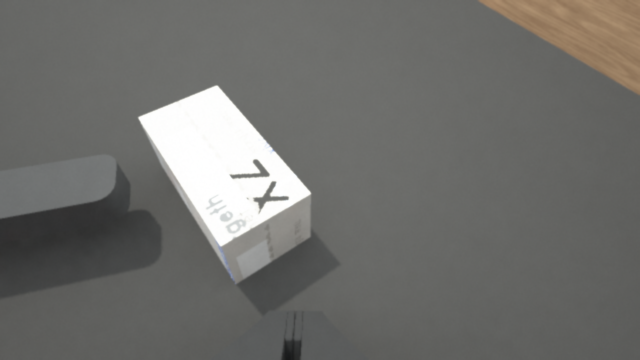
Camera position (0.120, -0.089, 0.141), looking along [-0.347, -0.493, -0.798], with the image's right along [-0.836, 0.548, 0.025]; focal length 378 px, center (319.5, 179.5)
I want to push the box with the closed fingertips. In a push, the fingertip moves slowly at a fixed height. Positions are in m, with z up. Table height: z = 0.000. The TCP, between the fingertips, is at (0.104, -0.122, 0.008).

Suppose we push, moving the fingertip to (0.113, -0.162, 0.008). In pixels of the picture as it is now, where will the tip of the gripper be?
(221, 253)

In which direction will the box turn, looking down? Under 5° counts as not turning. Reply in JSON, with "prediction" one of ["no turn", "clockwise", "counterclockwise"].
{"prediction": "clockwise"}
